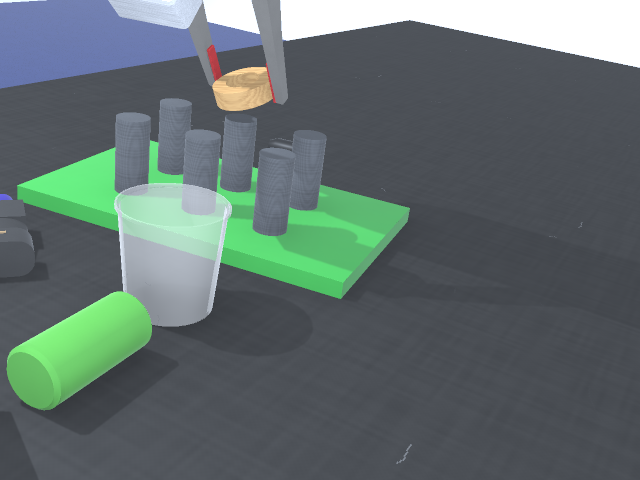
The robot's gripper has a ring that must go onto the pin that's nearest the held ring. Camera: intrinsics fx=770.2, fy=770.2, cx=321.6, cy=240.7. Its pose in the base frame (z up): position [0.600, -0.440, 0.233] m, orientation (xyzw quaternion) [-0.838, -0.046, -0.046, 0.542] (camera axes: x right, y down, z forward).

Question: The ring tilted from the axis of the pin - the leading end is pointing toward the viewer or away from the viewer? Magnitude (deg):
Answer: 9 degrees away
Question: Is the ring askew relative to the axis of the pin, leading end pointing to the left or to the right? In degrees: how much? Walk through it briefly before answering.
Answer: Leading end at x=247, y=97
10 mm back along its center line: x=244, y=84
If it were straight, that would be at x=248, y=83
The difference has a component of 4.5 px to the left
At about 1.4 px/mm, that's 4.5 / 1.4 = 3.2 mm
Its rear end leans asin(3.2 / 10) = 19° that way, so its leading end points to the right
Answer: 19 degrees right
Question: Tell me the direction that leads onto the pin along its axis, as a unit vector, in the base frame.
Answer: [0.00, 0.00, -1.00]
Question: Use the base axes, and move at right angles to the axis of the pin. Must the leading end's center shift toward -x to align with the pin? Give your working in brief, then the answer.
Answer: Move to the right ≈ -3.3 mm, along [1.00, 0.10, 0.00]
Move away from the viewer ≈ -0.8 mm, along [-0.10, 1.00, 0.00]
x: -3.3 × 1.0 + -0.8 × -0.1 = -3.2 mm
Answer: yes
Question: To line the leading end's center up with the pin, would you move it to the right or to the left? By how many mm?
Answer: 3.3 mm left
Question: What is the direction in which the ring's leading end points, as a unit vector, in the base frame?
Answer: [0.31, 0.17, -0.94]
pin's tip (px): x=241, y=118
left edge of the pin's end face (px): x=225, y=116
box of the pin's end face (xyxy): [225, 113, 257, 122]
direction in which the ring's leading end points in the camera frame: [0.19, 0.81, 0.55]
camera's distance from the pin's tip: 57.5 cm
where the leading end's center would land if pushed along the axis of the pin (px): x=245, y=118
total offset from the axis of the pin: 3.4 mm
